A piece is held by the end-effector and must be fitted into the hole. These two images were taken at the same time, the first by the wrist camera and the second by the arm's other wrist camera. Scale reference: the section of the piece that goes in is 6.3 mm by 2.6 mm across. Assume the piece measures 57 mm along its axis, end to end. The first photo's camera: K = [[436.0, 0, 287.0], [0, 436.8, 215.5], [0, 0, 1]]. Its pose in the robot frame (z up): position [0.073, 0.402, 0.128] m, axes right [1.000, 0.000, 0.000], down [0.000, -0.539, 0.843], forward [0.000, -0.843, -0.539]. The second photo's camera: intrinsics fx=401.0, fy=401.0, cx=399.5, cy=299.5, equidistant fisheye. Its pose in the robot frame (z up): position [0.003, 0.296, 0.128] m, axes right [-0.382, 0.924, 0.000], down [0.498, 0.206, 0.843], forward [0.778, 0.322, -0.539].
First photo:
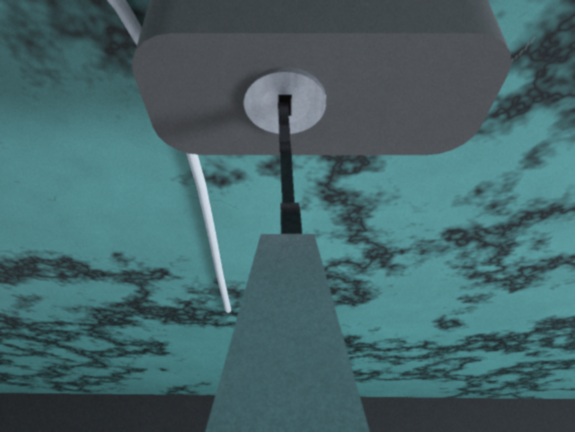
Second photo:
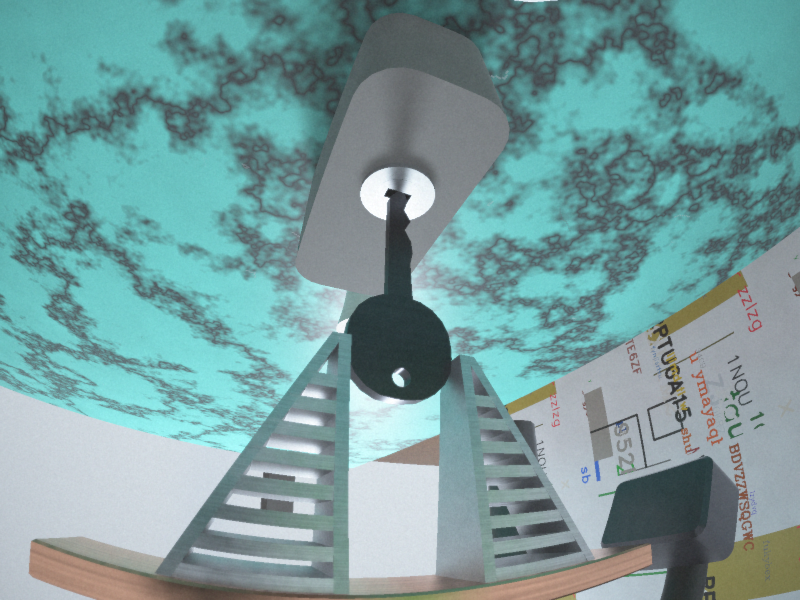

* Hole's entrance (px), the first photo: (284, 105)
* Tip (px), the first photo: (282, 105)
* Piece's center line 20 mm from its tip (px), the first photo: (286, 167)
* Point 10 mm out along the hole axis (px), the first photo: (284, 135)
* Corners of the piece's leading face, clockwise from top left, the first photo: (277, 102), (288, 102), (288, 108), (277, 108)
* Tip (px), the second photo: (399, 195)
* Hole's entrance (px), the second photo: (397, 195)
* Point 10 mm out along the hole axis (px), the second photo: (397, 221)
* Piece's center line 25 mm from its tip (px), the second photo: (398, 270)
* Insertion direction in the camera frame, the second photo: [0.00, -0.84, 0.54]
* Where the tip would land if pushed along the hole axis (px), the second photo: (399, 194)
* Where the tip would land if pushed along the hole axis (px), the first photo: (282, 104)
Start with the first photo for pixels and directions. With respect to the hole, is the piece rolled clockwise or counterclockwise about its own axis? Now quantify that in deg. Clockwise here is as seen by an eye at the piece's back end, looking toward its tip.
0°
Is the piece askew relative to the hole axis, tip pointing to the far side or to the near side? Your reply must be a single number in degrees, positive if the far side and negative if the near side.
1
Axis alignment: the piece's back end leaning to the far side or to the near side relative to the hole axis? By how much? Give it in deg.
1° to the near side
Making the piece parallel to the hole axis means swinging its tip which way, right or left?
Right
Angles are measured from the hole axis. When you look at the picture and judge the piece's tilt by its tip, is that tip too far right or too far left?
The tip is too far left.
